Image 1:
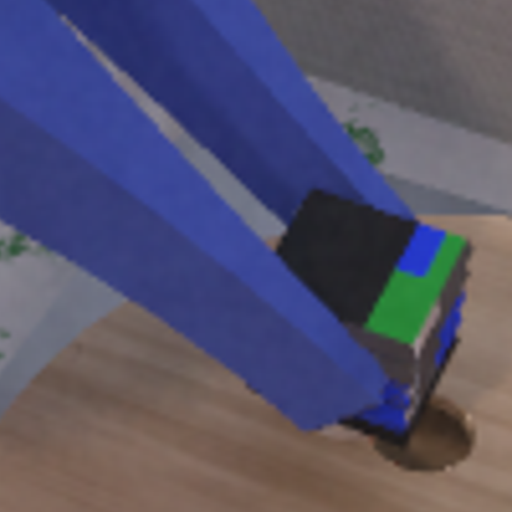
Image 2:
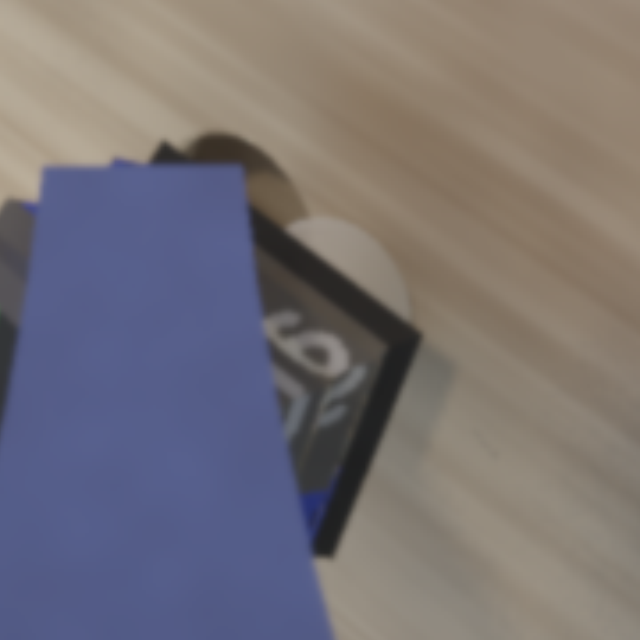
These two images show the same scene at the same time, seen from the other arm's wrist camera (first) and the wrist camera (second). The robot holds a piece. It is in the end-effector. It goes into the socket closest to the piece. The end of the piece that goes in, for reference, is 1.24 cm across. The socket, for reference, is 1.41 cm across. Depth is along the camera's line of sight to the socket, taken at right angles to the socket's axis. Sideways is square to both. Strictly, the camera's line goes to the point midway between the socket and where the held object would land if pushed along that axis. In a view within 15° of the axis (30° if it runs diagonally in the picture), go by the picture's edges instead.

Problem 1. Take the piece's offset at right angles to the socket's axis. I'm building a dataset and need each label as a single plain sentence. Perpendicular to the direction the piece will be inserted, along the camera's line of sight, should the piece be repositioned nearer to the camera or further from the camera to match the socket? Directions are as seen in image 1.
It should be repositioned nearer to the camera.

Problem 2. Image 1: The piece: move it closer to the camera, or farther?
Closer

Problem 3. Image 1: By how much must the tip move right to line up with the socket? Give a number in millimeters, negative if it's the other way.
10.5

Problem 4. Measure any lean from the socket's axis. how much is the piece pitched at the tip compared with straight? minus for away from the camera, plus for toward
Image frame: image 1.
-8°

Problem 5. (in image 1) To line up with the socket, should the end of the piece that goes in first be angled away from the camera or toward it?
toward

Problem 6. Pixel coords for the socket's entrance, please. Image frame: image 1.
(422, 431)

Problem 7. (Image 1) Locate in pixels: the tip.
(349, 406)

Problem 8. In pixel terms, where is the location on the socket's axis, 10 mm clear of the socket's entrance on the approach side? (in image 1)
(430, 383)

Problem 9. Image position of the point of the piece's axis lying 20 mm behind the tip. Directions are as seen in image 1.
(356, 322)

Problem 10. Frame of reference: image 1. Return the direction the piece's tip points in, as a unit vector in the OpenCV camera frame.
[0.08, 0.54, 0.84]

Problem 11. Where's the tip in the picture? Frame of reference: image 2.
(342, 298)

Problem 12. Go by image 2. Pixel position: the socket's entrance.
(239, 223)

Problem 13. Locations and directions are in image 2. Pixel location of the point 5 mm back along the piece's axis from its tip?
(298, 321)

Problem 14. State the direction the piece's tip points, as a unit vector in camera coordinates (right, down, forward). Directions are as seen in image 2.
[0.67, -0.20, 0.71]

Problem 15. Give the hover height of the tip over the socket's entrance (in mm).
1.0

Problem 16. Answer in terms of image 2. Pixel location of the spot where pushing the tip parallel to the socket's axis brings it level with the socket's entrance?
(350, 293)

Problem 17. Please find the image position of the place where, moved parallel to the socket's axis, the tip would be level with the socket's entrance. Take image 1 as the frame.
(349, 410)
